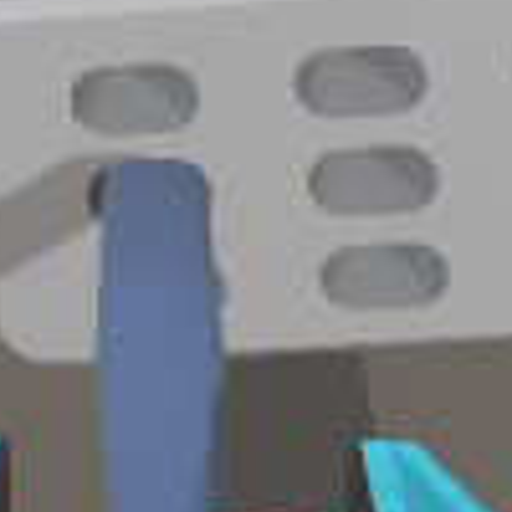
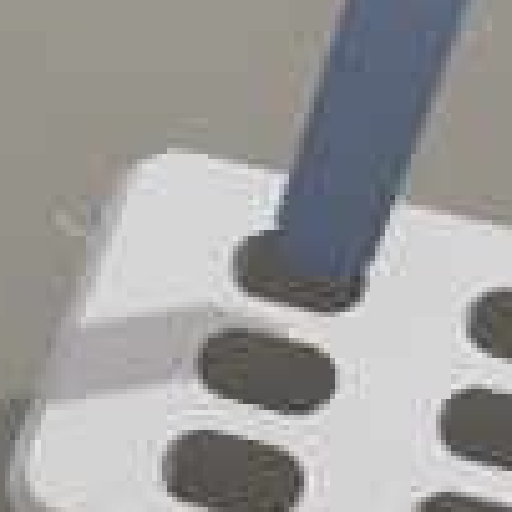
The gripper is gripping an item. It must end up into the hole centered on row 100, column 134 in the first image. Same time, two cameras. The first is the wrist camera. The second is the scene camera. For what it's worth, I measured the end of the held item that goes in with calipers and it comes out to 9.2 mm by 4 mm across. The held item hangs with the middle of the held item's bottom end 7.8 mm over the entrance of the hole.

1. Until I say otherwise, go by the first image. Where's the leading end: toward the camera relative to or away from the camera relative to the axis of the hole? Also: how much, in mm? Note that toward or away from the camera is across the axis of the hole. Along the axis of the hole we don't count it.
away, 2.4 mm

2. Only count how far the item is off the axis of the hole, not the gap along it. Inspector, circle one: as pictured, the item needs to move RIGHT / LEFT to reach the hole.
Left

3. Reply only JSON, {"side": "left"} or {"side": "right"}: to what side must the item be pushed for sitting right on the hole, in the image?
{"side": "left"}

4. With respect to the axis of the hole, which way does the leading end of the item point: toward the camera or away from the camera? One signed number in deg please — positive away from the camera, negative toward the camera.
14

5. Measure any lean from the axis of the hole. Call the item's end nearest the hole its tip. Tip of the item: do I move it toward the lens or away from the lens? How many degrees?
Toward the lens, 14°

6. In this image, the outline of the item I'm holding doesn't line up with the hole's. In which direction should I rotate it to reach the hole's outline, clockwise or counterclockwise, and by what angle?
Counterclockwise, 8°.

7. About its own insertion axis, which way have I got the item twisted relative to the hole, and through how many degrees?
Clockwise, through 8 degrees.

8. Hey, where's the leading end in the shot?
[154, 170]

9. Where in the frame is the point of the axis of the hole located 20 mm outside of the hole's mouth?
[102, 199]

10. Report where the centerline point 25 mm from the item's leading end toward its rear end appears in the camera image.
[157, 254]

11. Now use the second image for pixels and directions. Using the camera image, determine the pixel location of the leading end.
[315, 266]

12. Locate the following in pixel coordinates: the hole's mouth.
[299, 272]

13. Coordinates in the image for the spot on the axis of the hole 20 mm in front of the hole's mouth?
[300, 144]

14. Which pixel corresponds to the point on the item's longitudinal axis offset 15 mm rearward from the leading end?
[355, 150]

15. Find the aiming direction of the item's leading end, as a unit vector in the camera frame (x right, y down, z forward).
[-0.24, 0.62, 0.75]

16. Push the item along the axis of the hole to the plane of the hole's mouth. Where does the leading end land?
[314, 313]

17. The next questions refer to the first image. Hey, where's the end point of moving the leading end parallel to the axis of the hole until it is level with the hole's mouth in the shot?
[165, 133]

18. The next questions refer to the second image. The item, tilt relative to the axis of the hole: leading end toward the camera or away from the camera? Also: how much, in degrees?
toward, 8°

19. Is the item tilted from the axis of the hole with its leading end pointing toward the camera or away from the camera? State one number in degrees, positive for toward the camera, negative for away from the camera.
8

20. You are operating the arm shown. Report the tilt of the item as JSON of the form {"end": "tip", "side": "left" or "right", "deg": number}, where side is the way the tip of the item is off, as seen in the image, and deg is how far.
{"end": "tip", "side": "left", "deg": 12}
